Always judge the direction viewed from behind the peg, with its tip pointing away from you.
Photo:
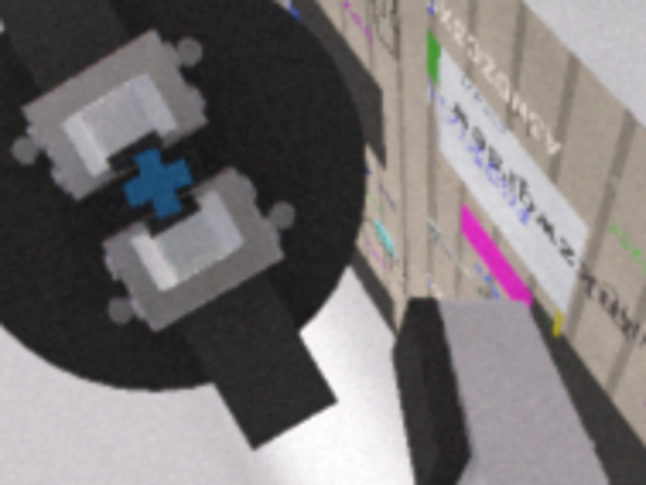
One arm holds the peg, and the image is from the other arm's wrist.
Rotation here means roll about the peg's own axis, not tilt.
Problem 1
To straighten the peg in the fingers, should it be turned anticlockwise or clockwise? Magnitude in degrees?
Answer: clockwise, 8°
